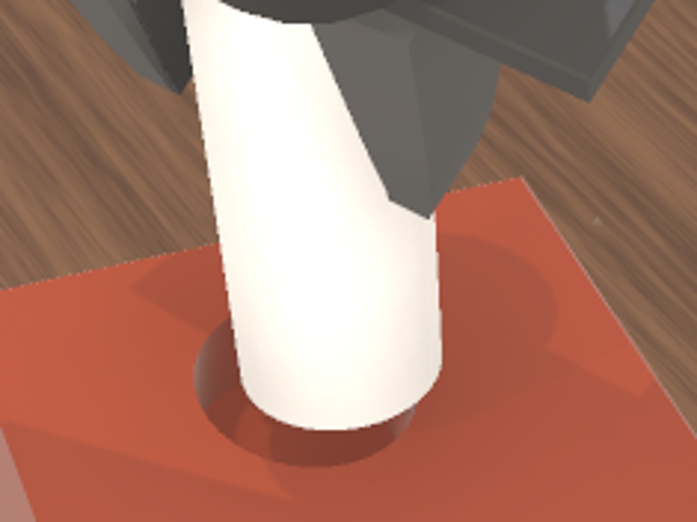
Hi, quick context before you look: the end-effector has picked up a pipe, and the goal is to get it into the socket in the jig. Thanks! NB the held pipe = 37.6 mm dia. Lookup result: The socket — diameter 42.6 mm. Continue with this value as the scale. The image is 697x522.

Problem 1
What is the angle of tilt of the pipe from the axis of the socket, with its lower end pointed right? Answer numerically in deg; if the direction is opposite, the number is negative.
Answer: 11.8
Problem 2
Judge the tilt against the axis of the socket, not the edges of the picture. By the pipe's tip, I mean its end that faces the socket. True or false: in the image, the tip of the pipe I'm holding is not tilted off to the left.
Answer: True
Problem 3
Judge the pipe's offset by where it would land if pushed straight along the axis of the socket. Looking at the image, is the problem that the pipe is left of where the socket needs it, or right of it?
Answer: It's right of it.
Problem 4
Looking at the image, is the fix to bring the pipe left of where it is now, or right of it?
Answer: The fix is to bring it left.
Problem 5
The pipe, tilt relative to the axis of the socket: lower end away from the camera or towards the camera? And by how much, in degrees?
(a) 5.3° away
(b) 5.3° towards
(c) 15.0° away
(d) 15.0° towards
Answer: b
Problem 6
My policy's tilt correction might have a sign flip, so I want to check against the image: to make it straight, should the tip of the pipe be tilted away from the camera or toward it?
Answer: The tip should be tilted away from the camera.
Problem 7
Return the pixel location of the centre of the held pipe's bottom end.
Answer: (340, 361)
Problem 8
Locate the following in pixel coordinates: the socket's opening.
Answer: (306, 380)
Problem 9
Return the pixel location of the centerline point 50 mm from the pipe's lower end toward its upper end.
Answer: (316, 135)
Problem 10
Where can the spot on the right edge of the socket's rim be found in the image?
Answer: (418, 397)
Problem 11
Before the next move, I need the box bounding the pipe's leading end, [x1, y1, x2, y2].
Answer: [240, 298, 441, 429]
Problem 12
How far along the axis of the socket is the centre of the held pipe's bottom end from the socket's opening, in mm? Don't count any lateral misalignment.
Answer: 5 mm
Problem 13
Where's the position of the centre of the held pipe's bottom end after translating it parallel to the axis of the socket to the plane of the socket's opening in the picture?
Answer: (337, 380)
